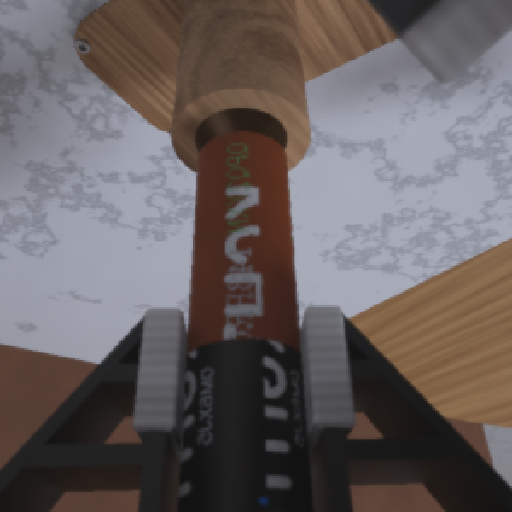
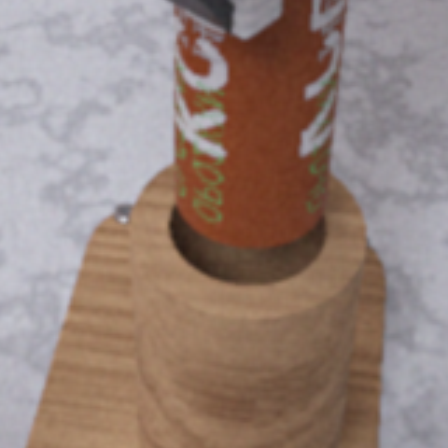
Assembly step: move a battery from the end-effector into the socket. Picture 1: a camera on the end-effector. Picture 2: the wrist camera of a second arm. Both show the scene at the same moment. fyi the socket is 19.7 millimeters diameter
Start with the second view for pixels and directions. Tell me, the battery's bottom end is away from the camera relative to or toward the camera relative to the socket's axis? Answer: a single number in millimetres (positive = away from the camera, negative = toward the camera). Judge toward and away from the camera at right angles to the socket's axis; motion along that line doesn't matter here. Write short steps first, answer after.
The second view: tip at (249, 194), socket at (247, 225)
The first view: tip at (242, 161), socket at (241, 141)
Let g be the gap along the axis, d the offset away from the second view's camera, and s the offset to the right in the second view
s ≈ 0.2 mm
In the second view it looks 3.8 mm out along the axis: 0.69 g + 0.73 d = 3.8
In the first view it looks 0.3 mm across the axis (right is positive): -0.79 d - 0.62 s = 0.3
Solving: g = 6.1 mm, d = -0.5 mm
So: -0.5
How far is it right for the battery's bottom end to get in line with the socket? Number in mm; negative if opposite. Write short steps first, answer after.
Tip at (249, 194), socket at (247, 225)
Gap along the axis ≈ 6.0 mm
Pushed straight in, it lands at (248, 228)
Its miss has a component of 1.4 px right
Scale that way ≈ 8.1 px/mm
Offset = 1.4 / 8.1 = 0.2 mm
So: -0.2
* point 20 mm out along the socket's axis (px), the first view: (241, 219)
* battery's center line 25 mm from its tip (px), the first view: (243, 268)
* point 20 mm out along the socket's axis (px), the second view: (252, 103)
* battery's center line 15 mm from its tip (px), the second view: (254, 100)
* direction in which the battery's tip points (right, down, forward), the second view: [0.04, 0.78, 0.63]
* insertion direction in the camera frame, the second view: [0.04, 0.78, 0.63]
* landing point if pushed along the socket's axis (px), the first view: (242, 140)
